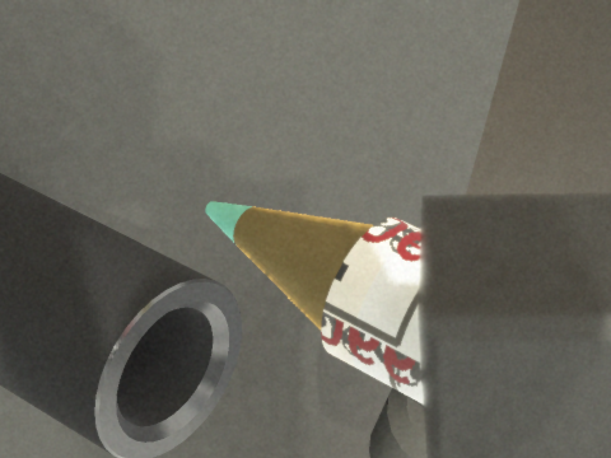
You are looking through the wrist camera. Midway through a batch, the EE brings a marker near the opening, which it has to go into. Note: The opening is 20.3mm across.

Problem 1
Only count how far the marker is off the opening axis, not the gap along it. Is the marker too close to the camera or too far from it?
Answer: Too close
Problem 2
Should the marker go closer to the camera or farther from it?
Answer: Farther
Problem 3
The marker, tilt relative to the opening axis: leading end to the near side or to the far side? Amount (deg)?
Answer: Near side, 3 deg
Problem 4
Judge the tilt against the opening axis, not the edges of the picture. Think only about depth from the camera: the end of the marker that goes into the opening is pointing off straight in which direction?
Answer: Toward the camera
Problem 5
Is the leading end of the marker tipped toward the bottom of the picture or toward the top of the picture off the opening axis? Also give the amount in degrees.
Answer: Up, 1 deg
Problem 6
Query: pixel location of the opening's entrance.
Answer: (176, 372)
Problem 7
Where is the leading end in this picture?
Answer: (210, 207)
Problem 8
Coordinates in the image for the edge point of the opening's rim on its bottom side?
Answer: (145, 431)
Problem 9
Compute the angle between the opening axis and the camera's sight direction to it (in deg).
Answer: 56 deg
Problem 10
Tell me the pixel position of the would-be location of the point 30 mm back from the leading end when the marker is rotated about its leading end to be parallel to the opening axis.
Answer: (403, 297)
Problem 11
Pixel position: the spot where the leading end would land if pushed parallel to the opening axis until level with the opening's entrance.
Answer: (162, 185)
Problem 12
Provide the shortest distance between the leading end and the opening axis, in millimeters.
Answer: 32.2 mm
